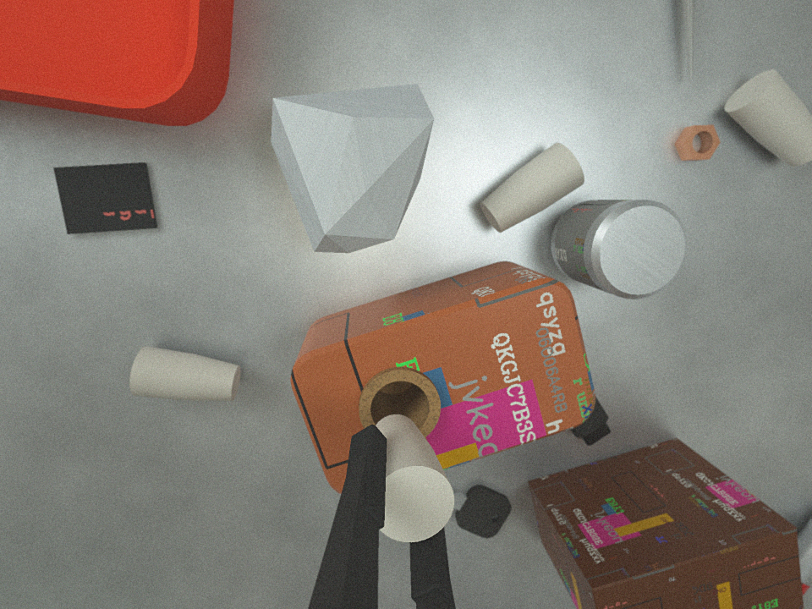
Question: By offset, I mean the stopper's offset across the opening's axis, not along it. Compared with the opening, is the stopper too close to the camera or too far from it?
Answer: Too far
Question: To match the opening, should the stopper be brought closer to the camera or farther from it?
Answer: Closer
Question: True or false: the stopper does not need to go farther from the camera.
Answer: True
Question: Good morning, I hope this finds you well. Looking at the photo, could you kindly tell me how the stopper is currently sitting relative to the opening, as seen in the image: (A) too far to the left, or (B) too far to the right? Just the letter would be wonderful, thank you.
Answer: A
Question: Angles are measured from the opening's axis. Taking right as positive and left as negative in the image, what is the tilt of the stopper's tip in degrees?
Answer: -3°
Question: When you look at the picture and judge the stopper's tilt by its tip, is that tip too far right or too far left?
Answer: The tip is too far left.
